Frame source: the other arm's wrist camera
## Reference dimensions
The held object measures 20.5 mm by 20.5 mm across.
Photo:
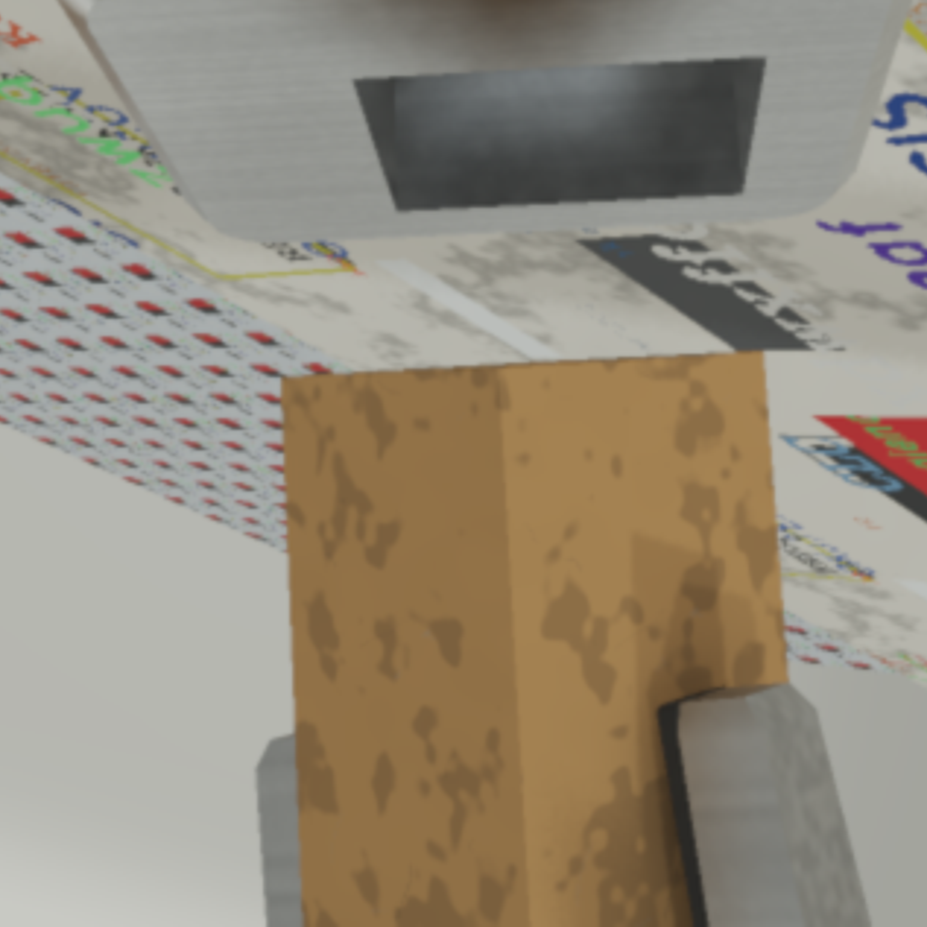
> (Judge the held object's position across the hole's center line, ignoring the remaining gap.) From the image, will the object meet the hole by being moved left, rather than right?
No
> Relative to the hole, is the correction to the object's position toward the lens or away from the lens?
Toward the lens
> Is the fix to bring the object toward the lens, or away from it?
Toward the lens, 1.2 mm.
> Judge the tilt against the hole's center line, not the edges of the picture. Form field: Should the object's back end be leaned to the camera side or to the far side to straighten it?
The back end should be leaned 15° to the camera side.
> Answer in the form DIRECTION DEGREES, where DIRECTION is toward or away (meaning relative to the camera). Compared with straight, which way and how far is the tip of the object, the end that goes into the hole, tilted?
toward 15
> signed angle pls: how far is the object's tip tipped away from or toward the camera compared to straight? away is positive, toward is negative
-15°
